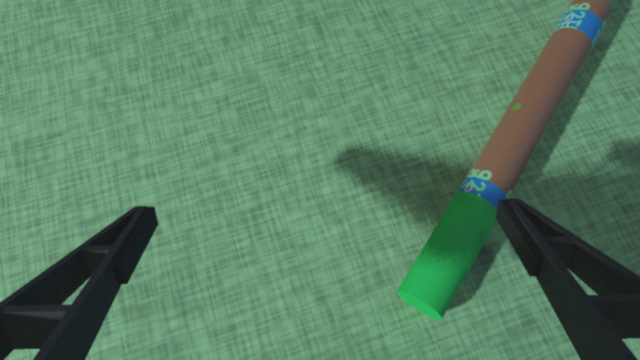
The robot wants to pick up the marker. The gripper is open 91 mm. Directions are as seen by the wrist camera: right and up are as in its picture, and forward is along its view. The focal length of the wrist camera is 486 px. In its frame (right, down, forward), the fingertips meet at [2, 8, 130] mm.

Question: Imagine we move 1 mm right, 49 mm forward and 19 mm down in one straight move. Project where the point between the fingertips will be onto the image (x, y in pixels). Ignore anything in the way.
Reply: [327, 254]

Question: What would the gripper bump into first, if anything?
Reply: The marker

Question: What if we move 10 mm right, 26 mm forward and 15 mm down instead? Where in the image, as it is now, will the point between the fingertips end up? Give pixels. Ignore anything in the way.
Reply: [357, 252]

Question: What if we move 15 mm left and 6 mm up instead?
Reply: [269, 188]
